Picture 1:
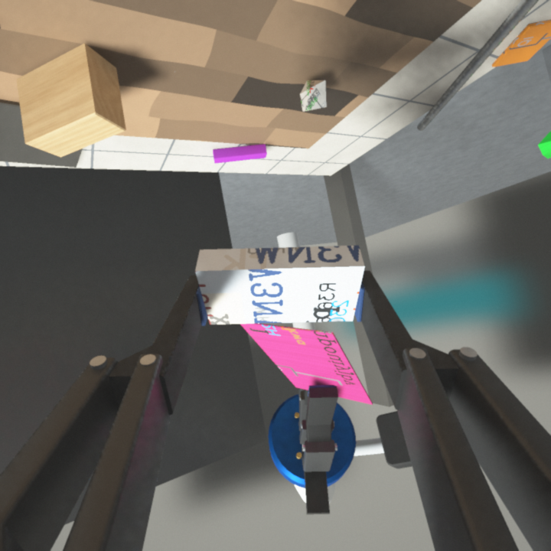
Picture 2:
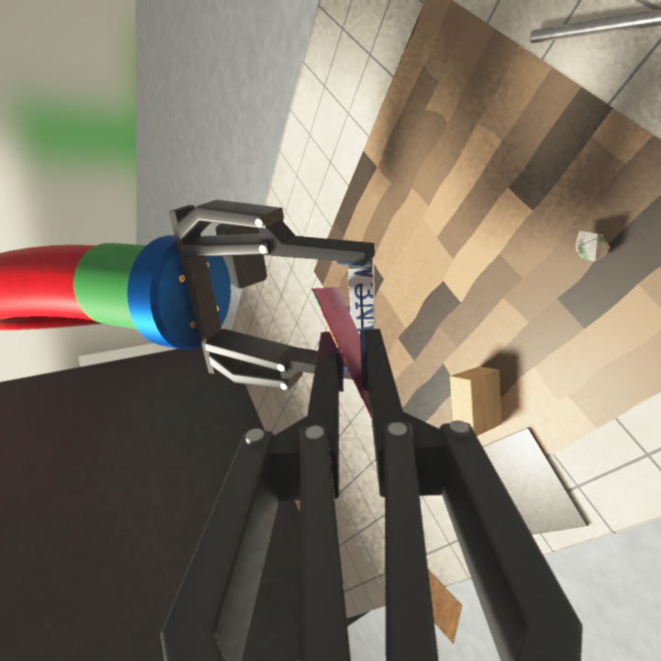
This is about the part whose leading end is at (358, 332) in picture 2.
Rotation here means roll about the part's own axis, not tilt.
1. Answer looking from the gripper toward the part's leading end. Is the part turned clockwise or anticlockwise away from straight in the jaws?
anticlockwise
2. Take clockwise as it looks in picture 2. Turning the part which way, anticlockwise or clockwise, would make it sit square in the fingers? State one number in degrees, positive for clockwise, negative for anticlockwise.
+22
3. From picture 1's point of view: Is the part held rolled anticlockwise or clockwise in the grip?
clockwise
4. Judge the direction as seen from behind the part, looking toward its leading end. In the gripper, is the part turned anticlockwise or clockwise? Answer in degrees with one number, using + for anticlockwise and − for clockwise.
+22
